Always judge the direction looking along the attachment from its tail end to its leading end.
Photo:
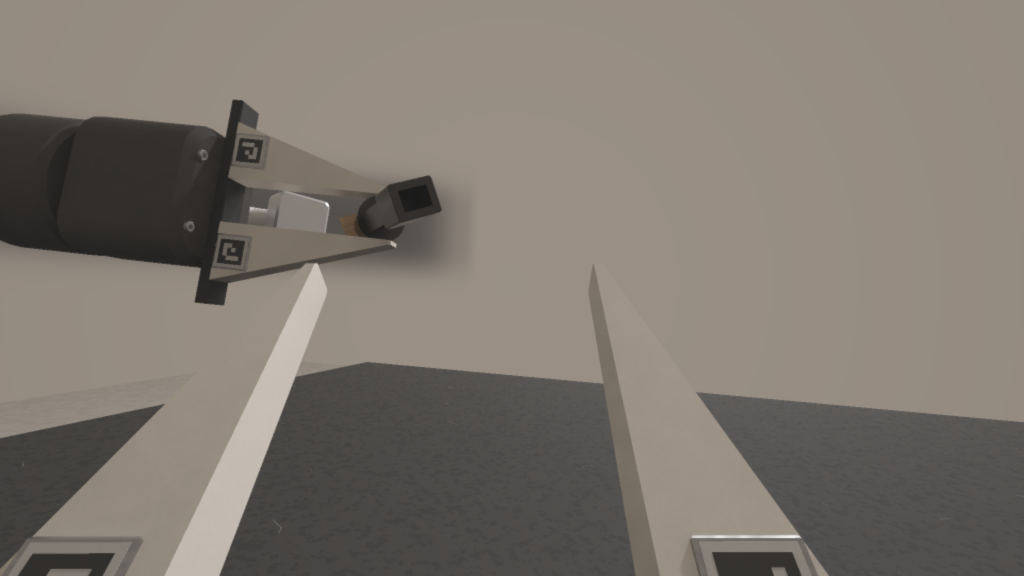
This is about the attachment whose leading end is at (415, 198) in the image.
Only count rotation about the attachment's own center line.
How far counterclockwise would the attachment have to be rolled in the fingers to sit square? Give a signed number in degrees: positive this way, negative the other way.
27
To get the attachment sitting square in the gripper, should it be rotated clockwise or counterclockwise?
counterclockwise
